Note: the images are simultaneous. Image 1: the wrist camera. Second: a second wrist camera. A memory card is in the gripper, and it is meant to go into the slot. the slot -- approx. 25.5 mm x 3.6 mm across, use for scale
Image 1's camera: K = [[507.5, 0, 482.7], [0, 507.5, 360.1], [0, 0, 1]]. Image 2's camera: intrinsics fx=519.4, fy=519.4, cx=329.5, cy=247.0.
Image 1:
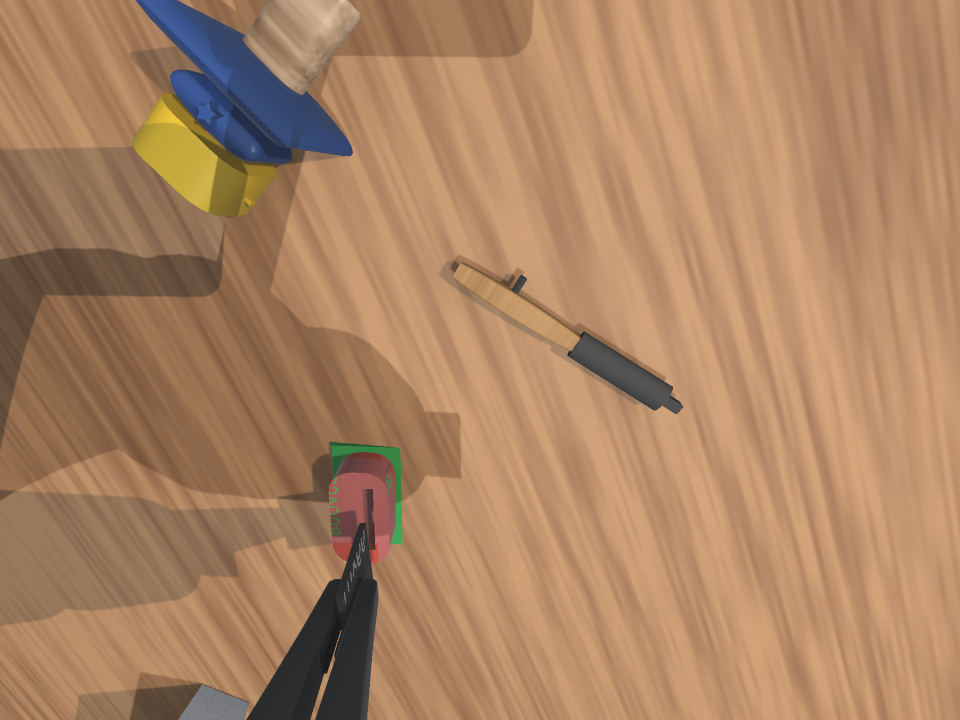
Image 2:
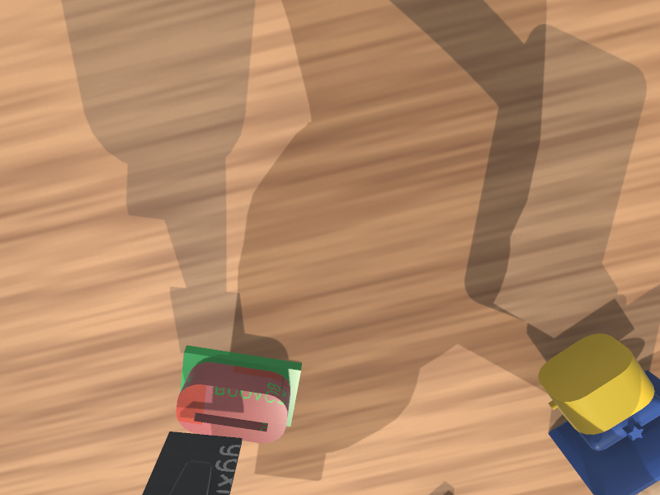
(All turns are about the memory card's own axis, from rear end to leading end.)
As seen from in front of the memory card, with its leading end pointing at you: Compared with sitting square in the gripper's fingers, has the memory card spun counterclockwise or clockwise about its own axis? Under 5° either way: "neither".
neither
